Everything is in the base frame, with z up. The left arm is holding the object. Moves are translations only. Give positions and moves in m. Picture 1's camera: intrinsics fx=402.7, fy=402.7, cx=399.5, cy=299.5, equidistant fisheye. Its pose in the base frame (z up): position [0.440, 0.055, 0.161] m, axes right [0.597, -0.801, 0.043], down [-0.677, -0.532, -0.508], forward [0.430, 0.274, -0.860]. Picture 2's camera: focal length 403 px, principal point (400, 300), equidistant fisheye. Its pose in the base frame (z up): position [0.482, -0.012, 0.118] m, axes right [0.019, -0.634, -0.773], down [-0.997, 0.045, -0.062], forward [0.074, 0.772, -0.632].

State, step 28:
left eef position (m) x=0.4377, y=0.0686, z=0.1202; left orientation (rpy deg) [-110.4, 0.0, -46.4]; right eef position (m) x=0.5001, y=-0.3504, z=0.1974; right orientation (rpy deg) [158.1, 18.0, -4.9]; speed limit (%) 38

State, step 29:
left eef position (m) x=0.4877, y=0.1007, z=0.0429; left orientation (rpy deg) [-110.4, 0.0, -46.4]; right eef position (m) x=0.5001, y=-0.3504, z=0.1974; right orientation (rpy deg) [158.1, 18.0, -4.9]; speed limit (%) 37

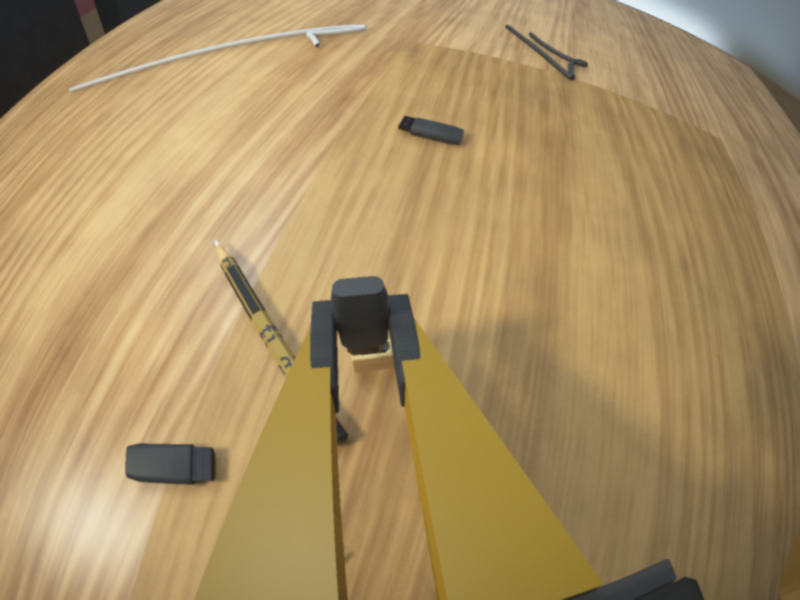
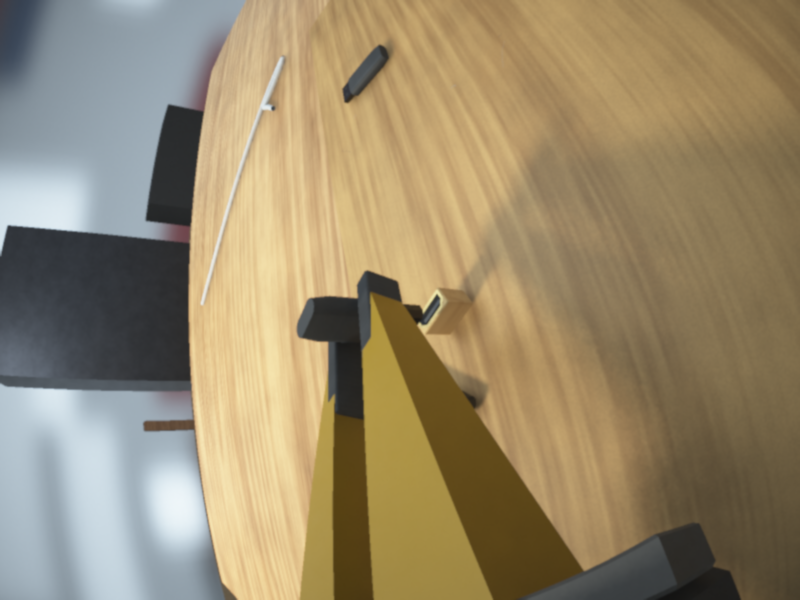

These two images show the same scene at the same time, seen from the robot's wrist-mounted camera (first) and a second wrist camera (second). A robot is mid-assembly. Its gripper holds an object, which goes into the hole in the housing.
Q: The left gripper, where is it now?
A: x=0.4877, y=0.1007, z=0.0429
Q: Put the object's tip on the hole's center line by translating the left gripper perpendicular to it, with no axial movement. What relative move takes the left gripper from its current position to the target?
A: x=0.0047, y=0.0007, z=0.0000
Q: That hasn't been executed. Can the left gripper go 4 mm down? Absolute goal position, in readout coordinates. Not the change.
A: x=0.4877, y=0.1007, z=0.0389
